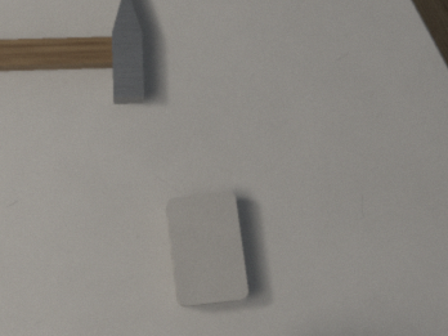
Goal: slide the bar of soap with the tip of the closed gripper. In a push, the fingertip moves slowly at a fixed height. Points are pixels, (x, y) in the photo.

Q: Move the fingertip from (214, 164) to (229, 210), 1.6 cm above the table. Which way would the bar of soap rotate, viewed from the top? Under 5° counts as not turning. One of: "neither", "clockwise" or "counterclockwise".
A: clockwise
